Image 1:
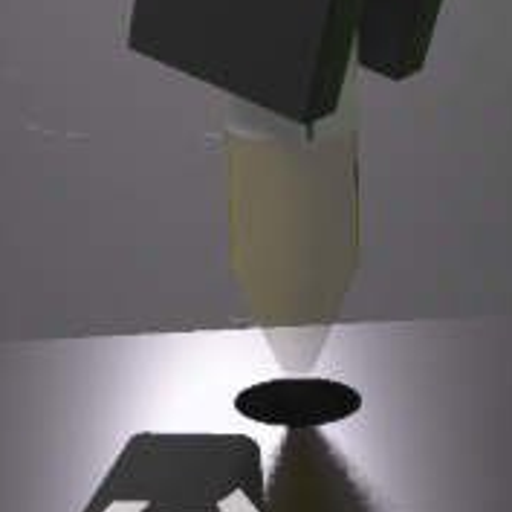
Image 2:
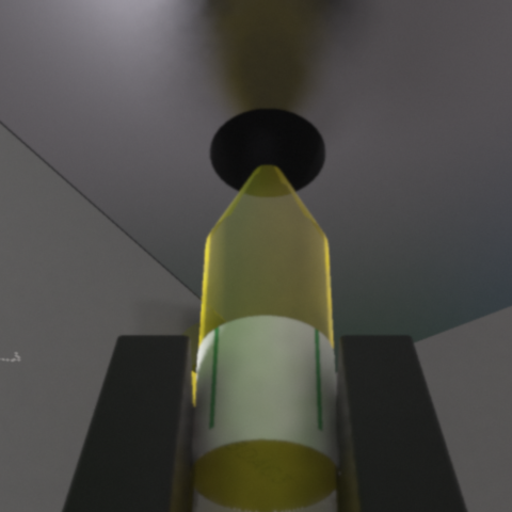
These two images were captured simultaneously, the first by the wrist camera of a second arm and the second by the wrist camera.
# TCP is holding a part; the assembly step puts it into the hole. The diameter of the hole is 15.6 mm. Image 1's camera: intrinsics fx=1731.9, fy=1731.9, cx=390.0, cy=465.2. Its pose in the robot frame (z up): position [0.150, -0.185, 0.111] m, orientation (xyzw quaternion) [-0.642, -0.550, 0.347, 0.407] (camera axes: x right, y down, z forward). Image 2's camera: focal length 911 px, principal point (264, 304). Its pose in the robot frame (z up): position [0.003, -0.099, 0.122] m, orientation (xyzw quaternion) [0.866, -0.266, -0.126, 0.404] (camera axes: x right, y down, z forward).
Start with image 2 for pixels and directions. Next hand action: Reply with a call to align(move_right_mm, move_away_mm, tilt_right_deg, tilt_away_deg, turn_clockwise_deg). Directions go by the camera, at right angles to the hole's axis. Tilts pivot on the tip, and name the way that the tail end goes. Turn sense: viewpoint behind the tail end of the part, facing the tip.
align(0.0, 0.0, 0, 0, 0)
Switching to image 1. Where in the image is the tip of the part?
(297, 369)
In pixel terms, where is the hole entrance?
(297, 401)
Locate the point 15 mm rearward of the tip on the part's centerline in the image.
(294, 249)
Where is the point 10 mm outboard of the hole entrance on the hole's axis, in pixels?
(296, 323)
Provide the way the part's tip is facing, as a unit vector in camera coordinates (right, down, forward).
[0.00, 0.91, 0.42]
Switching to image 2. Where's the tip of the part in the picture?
(267, 175)
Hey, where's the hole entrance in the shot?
(267, 154)
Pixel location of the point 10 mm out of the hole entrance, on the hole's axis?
(267, 207)
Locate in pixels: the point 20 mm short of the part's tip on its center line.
(266, 292)
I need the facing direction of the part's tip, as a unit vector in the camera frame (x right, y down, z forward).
[0.01, -0.77, 0.64]
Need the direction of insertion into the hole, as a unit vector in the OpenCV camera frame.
[0.00, -0.77, 0.64]
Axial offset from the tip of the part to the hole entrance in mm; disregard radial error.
4.2 mm
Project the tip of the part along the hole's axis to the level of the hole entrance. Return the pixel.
(267, 154)
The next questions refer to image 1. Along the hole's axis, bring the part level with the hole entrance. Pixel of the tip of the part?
(297, 401)
